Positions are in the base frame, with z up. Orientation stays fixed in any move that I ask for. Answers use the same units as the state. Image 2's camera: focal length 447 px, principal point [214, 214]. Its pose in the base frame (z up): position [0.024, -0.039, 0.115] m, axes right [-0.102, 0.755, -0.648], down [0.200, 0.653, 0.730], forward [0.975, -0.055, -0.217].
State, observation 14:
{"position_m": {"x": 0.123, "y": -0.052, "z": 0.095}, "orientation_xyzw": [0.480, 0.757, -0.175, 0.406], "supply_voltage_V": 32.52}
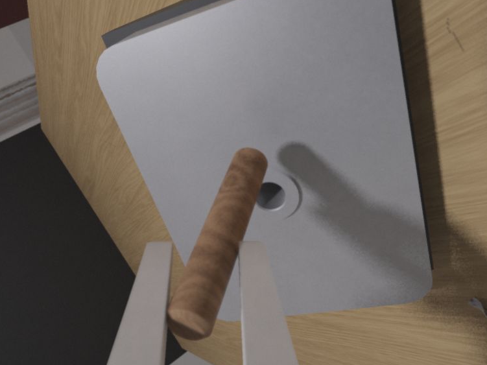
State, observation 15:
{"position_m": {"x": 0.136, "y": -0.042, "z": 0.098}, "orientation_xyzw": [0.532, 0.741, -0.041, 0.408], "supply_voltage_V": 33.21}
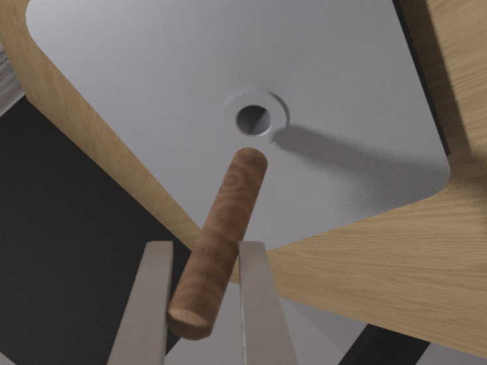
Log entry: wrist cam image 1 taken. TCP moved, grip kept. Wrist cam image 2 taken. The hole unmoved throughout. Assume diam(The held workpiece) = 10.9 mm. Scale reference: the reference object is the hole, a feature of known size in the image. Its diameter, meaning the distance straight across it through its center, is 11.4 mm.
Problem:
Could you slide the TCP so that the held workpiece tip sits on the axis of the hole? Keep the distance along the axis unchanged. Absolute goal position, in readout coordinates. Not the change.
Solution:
{"x": 0.133, "y": -0.044, "z": 0.097}

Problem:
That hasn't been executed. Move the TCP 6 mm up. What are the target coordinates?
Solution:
{"x": 0.136, "y": -0.042, "z": 0.104}
